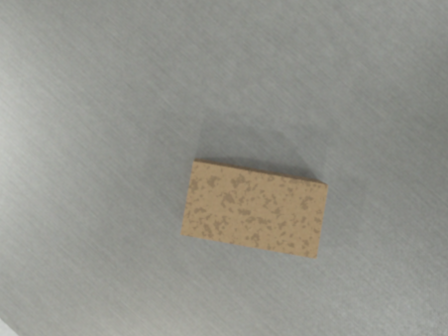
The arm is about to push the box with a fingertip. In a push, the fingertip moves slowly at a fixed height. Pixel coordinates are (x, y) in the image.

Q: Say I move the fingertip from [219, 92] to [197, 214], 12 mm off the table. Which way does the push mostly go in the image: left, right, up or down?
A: down

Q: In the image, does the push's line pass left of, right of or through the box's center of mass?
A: Left of it

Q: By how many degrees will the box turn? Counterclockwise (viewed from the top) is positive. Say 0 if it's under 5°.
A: 39
